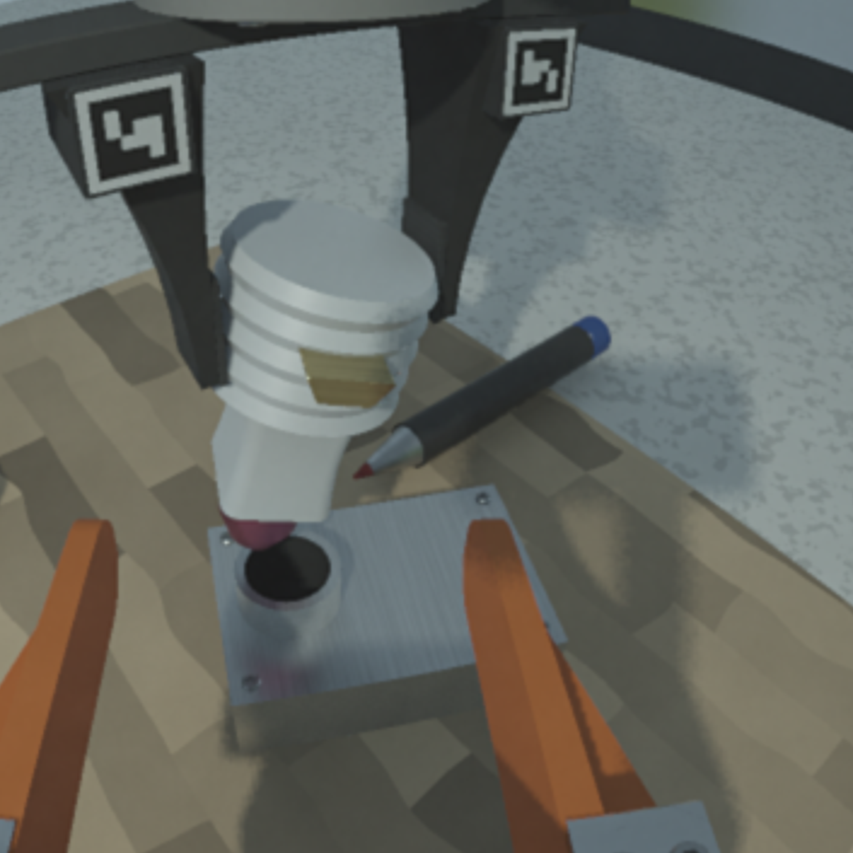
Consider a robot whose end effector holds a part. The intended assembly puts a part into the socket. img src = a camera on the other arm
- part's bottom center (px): (253, 531)
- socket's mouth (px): (287, 567)
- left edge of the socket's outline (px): (243, 571)
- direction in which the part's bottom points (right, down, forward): [-0.22, 0.78, 0.59]
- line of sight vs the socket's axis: 39 degrees
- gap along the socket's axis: 11.4 mm
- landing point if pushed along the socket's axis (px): (256, 560)
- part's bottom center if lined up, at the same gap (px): (285, 538)

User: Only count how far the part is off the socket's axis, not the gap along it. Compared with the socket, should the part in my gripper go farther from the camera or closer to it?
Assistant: It should go closer to the camera.

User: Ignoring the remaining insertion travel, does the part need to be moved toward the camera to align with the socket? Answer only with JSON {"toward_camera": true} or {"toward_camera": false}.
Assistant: {"toward_camera": true}

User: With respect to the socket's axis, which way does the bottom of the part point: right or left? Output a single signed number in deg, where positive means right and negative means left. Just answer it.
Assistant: -15

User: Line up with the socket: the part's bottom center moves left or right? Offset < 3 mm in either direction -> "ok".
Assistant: right
